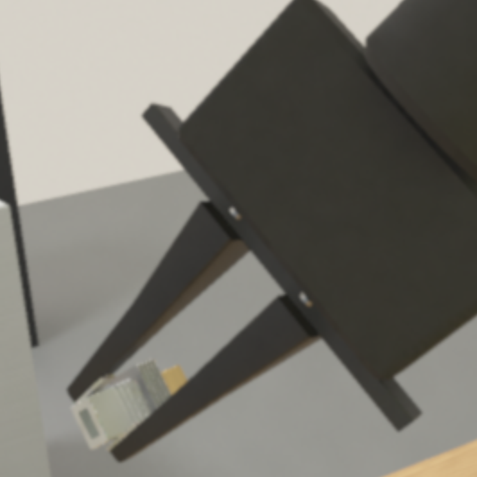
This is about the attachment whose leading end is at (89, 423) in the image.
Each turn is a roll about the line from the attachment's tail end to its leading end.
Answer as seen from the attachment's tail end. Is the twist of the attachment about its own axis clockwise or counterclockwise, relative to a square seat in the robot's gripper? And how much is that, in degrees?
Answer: 13° counterclockwise
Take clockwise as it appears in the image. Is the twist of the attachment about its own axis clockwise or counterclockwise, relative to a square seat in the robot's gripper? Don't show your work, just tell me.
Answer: Clockwise
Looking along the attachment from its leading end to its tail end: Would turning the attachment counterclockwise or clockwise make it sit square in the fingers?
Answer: Counterclockwise
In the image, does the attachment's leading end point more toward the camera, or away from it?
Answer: Toward
